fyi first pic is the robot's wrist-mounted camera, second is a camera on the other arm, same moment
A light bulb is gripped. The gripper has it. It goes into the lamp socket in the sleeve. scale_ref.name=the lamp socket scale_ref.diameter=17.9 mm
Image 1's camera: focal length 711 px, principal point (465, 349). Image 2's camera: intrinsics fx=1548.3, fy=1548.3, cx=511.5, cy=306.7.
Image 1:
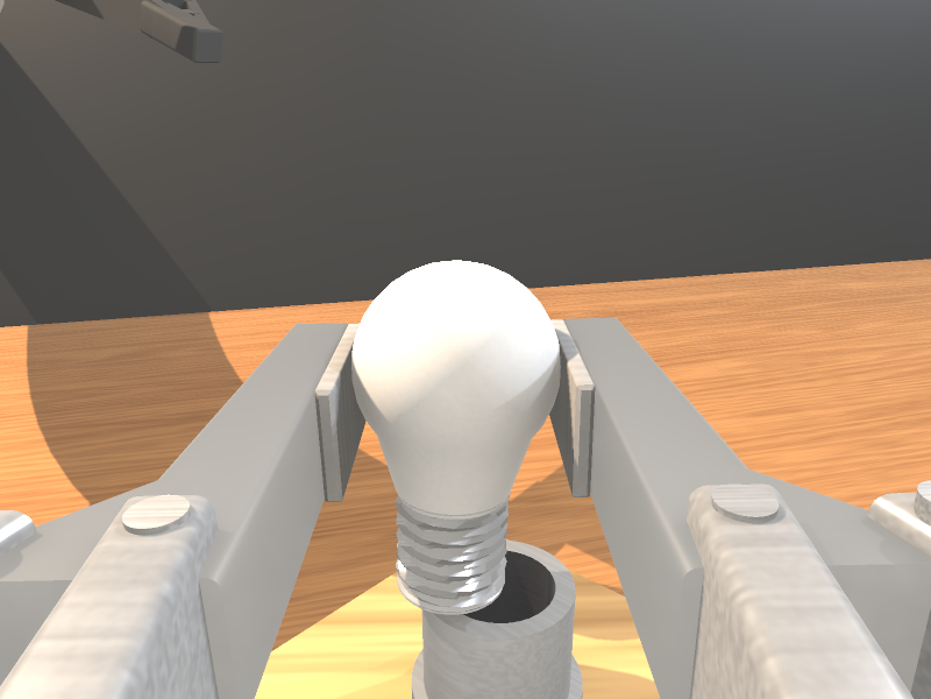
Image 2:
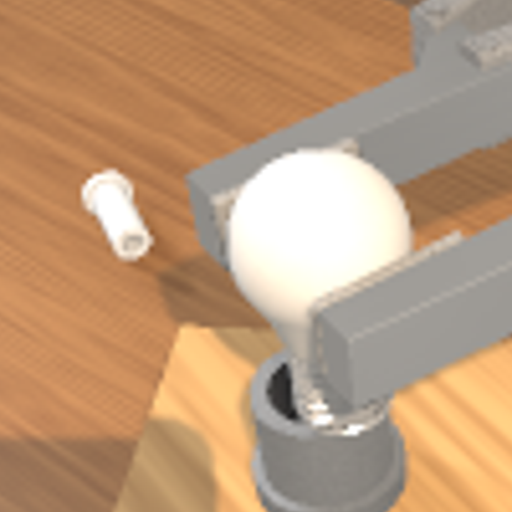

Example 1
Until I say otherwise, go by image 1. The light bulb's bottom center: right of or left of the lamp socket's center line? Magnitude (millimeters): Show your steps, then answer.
Bottom at (450, 581), lamp socket at (498, 583)
Gap along the axis ≈ 1.3 mm
Pushed straight in, it lands at (450, 588)
Its miss has a component of 47.4 px left
Scale that way ≈ 6.45 px/mm
Offset = 47.4 / 6.45 = 7.3 mm
Answer: Left, 7.3 mm

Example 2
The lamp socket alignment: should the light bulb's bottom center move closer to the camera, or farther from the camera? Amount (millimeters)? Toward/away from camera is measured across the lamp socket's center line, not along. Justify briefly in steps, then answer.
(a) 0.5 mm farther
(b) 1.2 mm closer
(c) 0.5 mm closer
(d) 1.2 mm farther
Image 1: bottom at (450, 581), lamp socket at (498, 583)
Image 2: bottom at (345, 403), lamp socket at (318, 386)
Let g be the gap along the axis, d the offset away from image 1's camera, and s the offset to the right in image 1
s ≈ -7.3 mm
In image 1 it looks 0.2 mm out along the axis: 0.8 g + 0.6 d + 0.02 s = 0.2
In image 2 it looks 4.1 mm across the axis (right is positive): -0.91 d - 0.41 s = 4.1
Solving: g = 1.3 mm, d = -1.2 mm
Answer: d
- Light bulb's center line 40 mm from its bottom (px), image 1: (457, 332)
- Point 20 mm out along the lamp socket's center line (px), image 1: (499, 469)
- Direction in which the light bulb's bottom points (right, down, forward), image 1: [-0.03, 0.95, 0.32]
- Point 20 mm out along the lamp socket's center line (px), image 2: (305, 301)
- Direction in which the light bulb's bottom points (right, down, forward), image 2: [0.04, 0.75, 0.66]
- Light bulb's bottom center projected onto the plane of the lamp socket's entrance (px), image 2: (346, 408)
